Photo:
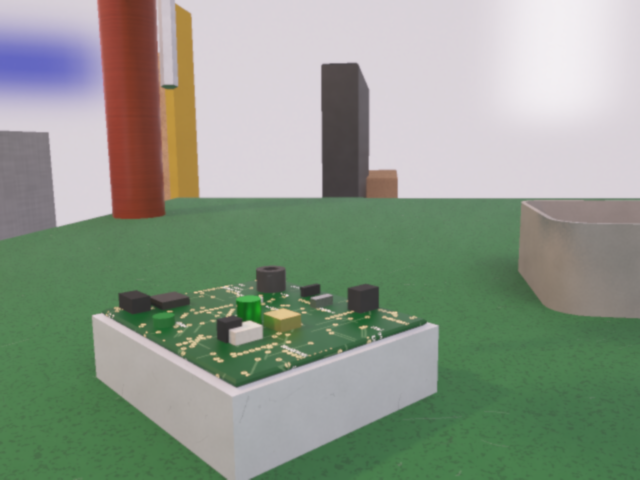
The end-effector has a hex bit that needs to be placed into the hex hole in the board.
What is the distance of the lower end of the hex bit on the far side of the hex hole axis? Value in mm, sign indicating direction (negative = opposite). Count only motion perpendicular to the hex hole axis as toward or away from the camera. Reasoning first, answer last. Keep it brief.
Lower end at x=169, y=87, hex hole at x=270, y=268
Gap along the axis ≈ 66.7 mm
Pushed straight in, it lands at x=178, y=274
Its miss has a component of 1.3 px toward the camera
Scale that way ≈ 0.56 px/mm
Offset = 1.3 / 0.56 = 2.3 mm
=> -2.3

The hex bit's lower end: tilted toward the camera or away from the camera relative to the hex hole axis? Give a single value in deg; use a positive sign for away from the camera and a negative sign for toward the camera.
-10

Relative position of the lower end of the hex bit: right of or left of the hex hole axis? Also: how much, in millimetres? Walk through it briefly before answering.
Lower end at x=169, y=87, hex hole at x=270, y=268
Gap along the axis ≈ 66.7 mm
Pushed straight in, it lands at x=178, y=274
Its miss has a component of 92.0 px left
Scale that way ≈ 2.71 px/mm
Offset = 92.0 / 2.71 = 33.9 mm
=> 33.9 mm left

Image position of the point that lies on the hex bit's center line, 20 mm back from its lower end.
x=167, y=30

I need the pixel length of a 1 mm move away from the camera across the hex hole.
0.6

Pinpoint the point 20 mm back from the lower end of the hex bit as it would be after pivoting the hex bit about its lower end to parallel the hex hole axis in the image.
x=166, y=27
